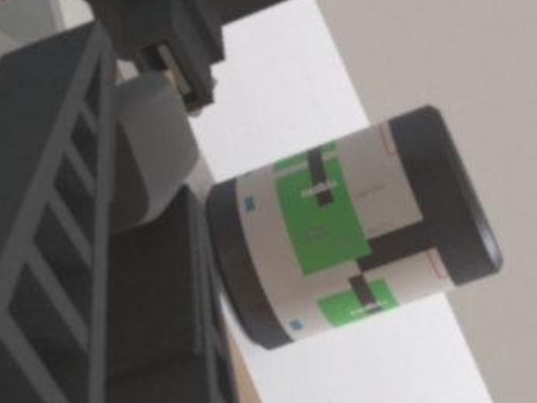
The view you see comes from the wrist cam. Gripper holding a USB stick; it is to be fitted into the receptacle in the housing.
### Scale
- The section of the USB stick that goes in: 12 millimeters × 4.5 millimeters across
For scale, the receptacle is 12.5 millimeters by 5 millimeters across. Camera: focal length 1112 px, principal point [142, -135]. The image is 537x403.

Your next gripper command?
Swing the USB stick's tail end 10 degrees to the right and 29 degrees further from the camera, pivoting on its tip. Then guide it straight in.
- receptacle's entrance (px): [169, 74]
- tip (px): [170, 112]
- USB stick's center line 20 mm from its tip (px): [144, 137]
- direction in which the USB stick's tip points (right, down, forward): [0.20, 0.06, 0.98]
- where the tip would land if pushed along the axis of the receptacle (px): [169, 74]
